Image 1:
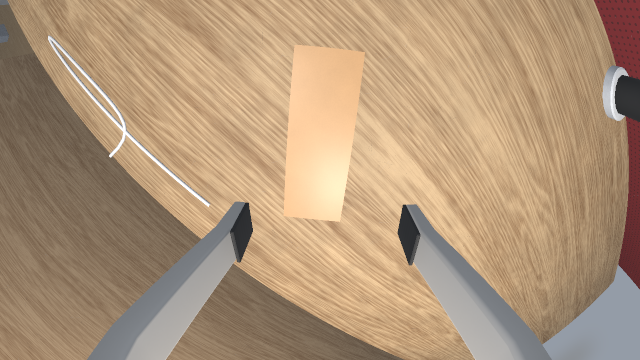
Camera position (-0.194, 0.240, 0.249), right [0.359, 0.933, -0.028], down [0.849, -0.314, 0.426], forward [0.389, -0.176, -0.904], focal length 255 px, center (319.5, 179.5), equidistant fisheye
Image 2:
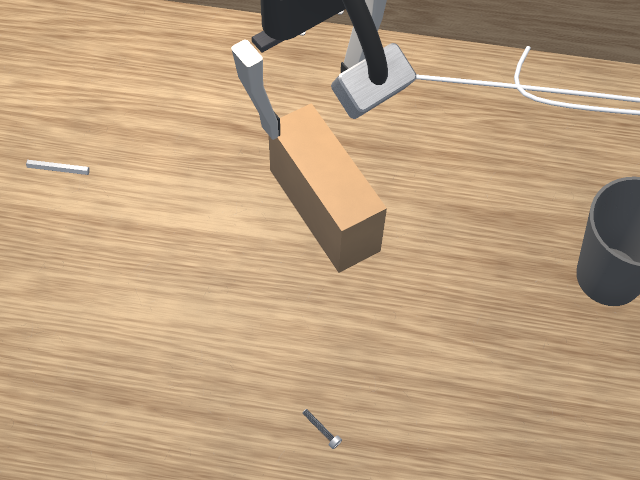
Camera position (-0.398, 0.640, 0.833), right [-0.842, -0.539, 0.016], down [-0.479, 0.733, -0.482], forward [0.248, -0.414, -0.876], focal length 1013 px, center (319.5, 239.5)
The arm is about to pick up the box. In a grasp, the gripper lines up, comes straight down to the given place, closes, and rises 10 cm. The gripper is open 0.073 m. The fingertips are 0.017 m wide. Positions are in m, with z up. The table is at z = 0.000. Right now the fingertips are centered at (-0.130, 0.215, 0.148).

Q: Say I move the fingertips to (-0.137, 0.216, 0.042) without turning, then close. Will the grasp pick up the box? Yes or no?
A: Yes
